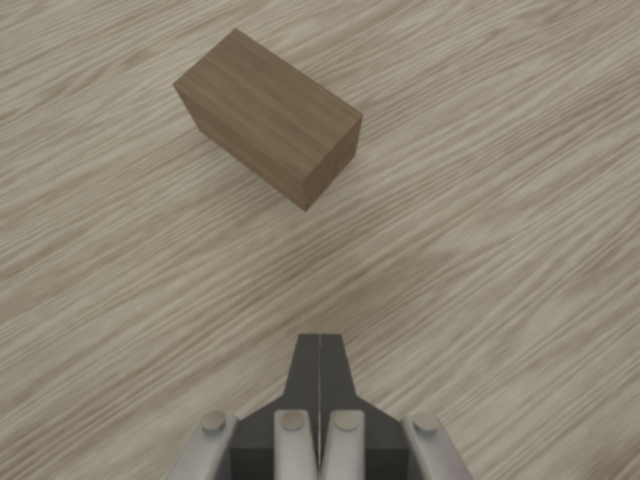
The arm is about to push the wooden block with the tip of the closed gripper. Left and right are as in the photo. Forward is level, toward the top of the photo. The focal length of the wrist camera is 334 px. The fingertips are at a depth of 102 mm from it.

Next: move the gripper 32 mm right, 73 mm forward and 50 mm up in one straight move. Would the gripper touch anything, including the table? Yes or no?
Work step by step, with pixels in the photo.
Path of the gripper's tip: (319, 365) to (463, 37)
Height above the table: 20 mm to 69 mm
Nothing is in the way.
Answer: No

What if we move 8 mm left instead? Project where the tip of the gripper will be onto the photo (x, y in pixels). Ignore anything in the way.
(293, 365)

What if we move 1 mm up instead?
(319, 365)
